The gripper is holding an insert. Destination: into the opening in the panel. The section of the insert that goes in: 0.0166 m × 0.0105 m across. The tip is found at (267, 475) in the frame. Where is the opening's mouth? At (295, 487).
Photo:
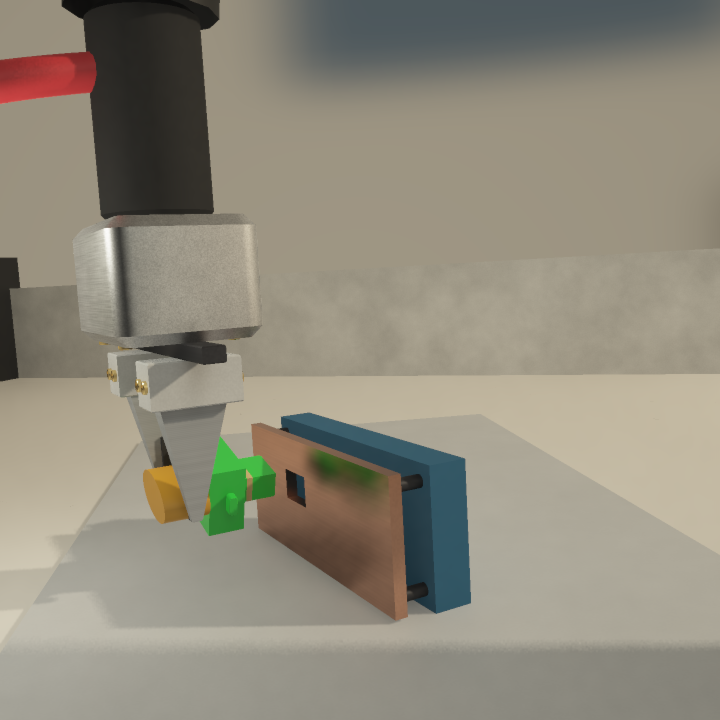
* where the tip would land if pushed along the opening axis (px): (292, 470)
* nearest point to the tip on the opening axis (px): (270, 492)
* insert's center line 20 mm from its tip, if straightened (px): (221, 483)
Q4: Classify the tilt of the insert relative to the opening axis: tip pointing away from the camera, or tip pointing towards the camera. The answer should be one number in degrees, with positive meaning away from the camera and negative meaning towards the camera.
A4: 0
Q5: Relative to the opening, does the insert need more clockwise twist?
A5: No.
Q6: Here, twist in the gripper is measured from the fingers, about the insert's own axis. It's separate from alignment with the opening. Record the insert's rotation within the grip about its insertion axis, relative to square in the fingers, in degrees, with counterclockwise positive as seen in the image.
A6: -17°
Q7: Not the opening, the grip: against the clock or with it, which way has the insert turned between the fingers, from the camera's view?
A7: with
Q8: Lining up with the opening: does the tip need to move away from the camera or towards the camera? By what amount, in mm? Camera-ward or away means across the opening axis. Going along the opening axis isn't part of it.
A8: 0.1 mm towards
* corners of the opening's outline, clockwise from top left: (285, 468), (304, 477), (306, 507), (287, 497)
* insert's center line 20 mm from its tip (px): (221, 483)
